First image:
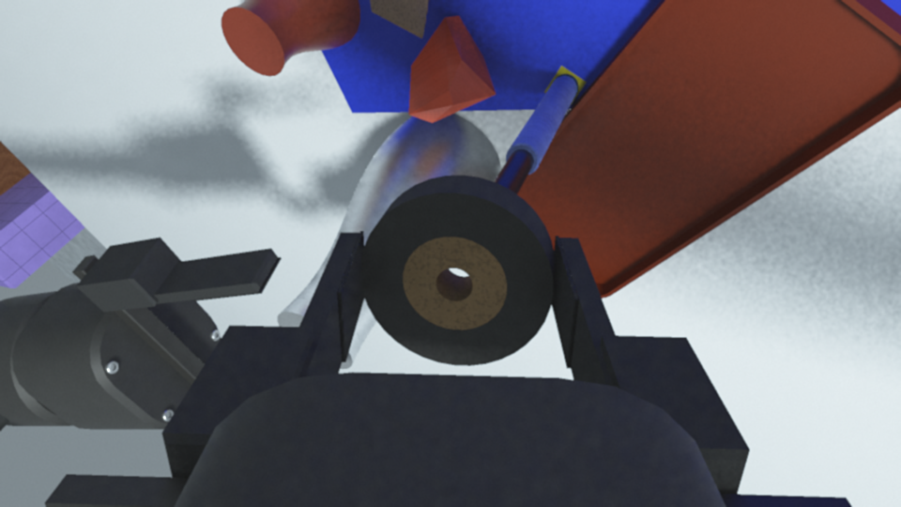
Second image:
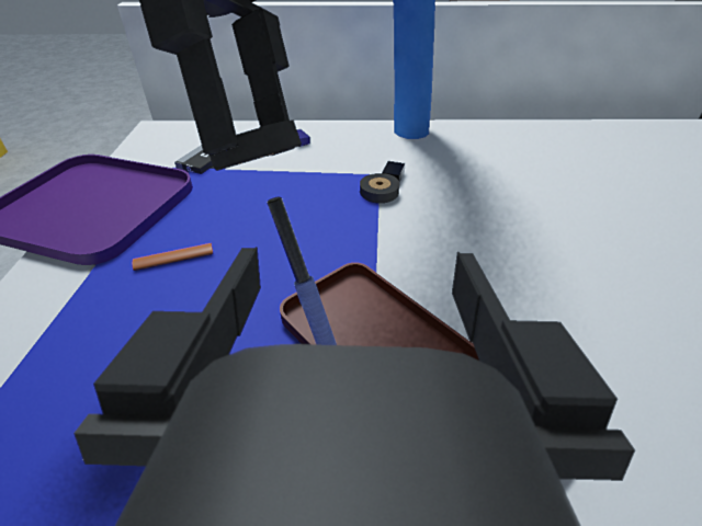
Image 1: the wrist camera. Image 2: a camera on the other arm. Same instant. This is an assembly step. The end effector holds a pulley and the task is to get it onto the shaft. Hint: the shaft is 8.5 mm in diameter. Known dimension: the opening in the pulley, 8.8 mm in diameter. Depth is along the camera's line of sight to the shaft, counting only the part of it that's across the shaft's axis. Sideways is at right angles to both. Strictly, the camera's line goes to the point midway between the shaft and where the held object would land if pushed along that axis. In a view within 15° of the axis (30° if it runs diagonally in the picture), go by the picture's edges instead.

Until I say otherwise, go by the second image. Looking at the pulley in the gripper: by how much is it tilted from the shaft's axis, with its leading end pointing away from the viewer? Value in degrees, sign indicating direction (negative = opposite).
-8

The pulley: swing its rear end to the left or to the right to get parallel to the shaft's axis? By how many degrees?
left, 1 deg

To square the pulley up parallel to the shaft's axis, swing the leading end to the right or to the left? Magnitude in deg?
right, 1 deg

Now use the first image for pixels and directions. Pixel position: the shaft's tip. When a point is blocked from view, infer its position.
[485, 222]

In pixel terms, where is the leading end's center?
[462, 260]

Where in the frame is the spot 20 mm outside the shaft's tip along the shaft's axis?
[465, 256]

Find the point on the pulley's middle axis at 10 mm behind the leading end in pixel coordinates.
[456, 279]

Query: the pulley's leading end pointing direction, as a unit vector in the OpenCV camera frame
[0.18, -0.43, 0.88]

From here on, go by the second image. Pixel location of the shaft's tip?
[273, 198]

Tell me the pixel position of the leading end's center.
[259, 158]

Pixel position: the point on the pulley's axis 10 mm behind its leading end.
[252, 138]

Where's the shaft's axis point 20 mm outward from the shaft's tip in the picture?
[260, 162]

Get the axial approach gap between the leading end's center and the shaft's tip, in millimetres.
22 mm

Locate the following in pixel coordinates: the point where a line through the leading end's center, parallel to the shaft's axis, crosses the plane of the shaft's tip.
[273, 198]

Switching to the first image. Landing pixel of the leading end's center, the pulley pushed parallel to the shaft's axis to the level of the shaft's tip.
[485, 222]
